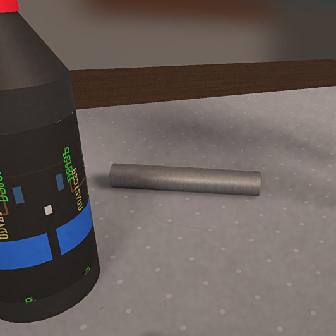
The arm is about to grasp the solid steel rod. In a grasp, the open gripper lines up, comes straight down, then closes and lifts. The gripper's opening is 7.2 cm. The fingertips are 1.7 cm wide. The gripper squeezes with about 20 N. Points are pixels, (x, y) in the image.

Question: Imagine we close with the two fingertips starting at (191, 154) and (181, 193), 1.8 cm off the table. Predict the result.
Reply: It slips out of the fingers as they lift.
